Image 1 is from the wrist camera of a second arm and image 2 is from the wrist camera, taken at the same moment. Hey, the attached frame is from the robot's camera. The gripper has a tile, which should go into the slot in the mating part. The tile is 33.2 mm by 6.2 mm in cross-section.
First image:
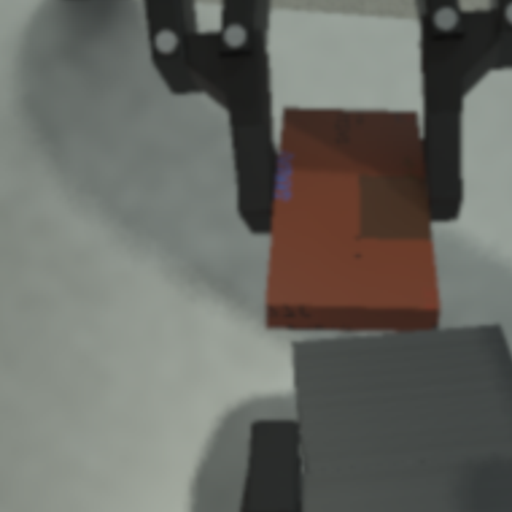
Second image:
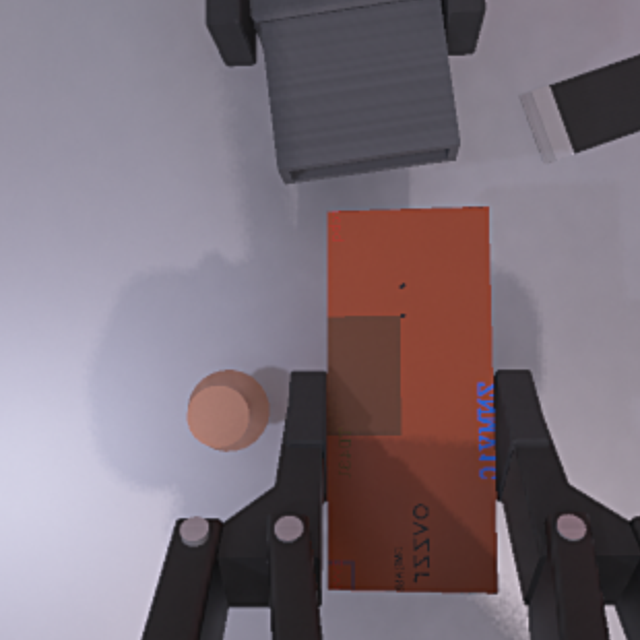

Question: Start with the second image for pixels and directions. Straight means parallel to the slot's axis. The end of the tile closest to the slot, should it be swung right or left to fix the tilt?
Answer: It should be swung left.

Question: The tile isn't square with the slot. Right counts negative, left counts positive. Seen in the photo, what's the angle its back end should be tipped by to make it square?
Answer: -6.7°

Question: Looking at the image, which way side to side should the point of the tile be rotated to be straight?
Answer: Left

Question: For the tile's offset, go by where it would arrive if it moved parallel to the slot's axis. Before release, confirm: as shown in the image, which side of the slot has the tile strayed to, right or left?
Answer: Right

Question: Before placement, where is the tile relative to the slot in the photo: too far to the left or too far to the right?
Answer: It's too far to the right.
